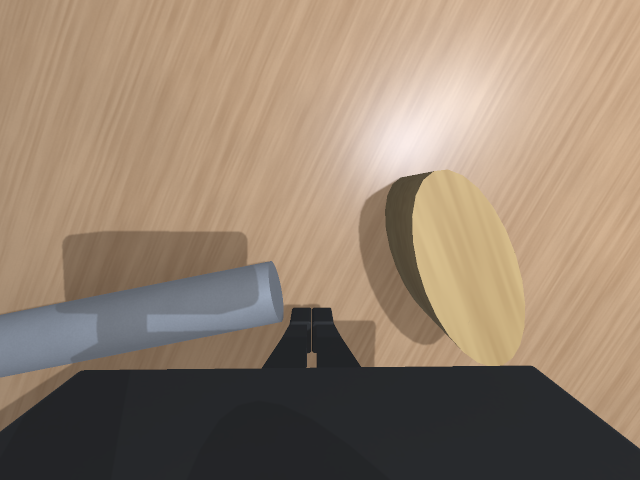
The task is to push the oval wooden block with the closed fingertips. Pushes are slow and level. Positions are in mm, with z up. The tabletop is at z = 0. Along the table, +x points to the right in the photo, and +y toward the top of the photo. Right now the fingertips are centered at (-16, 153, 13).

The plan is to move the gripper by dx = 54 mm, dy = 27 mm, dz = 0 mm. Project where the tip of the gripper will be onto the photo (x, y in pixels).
(427, 264)

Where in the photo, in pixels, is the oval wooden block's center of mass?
(446, 261)

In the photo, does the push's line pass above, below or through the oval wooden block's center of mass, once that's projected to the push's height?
Through it

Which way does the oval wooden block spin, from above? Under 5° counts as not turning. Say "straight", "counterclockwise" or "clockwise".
straight

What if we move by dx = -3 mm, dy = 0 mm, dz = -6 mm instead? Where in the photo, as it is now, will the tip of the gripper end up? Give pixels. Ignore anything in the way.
(305, 315)

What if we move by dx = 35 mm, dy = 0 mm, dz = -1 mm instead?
(385, 319)

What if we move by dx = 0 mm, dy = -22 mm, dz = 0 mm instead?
(312, 365)
